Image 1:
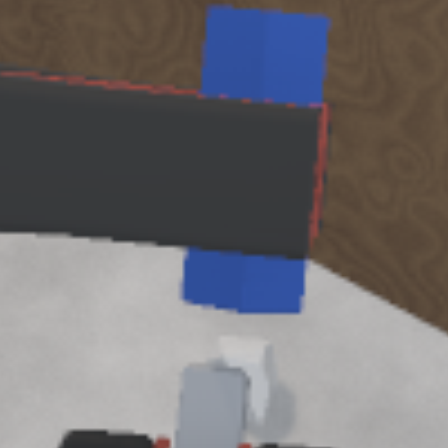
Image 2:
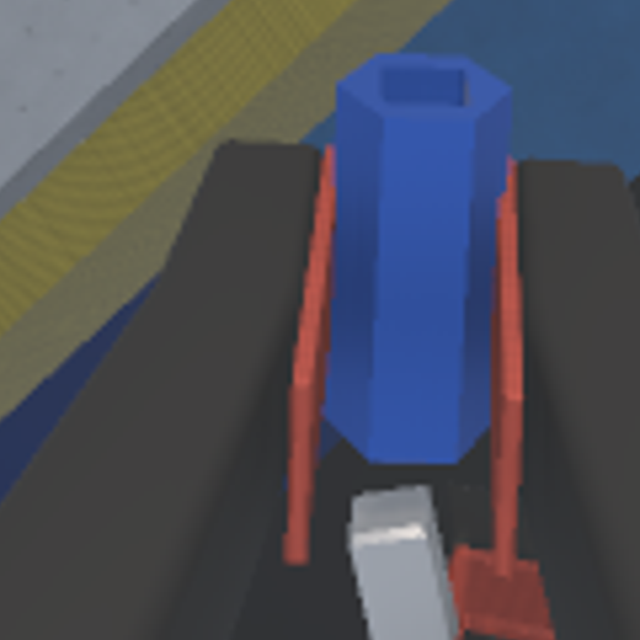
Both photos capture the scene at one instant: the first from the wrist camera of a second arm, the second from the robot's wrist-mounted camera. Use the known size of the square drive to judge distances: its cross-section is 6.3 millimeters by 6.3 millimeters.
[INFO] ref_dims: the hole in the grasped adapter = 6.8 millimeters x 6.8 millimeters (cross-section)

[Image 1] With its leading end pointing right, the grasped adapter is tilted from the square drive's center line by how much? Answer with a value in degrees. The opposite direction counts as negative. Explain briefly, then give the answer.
Leading end at (241, 303)
20 mm back along its center line: (260, 102)
If it were straight, that would be at (263, 107)
The difference has a component of 3.5 px left
At about 9.98 px/mm, that's 3.5 / 9.98 = 0.4 mm
Its rear end leans asin(0.4 / 20) = 1° that way, so its leading end points right
Final answer: +1

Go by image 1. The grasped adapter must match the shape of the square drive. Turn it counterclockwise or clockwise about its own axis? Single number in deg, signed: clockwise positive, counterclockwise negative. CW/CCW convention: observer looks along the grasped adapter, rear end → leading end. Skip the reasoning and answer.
+4

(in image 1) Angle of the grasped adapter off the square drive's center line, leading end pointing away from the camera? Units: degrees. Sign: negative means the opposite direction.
+14

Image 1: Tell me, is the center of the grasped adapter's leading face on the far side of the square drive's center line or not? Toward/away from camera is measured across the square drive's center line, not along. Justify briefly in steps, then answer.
Image 1: leading end at (241, 303), square drive at (217, 367)
Image 2: leading end at (408, 422), square drive at (387, 509)
Let g be the gap along the axis, d the offset away from image 1's camera, and s the offset to the right in image 1
s ≈ 1.6 mm
In image 1 it looks 6.4 mm out along the axis: 1.0 g - 0.07 d = 6.4
In image 2 it looks 3.2 mm across the axis (right is positive): -1.0 d + 0.09 s = 3.2
Solving: g = 6.2 mm, d = -3.1 mm
Final answer: No
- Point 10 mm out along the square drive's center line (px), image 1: (229, 267)
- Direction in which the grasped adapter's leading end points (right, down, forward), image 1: [-0.09, 1.00, -0.02]
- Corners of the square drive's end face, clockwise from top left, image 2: (357, 494), (421, 485), (419, 525), (353, 535)
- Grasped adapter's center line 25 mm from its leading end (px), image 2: (422, 133)
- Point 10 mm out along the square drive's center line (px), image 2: (362, 399)
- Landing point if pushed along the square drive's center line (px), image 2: (423, 490)
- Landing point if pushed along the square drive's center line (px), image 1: (234, 367)

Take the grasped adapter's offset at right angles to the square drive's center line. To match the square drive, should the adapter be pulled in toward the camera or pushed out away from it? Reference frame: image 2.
Pulled in
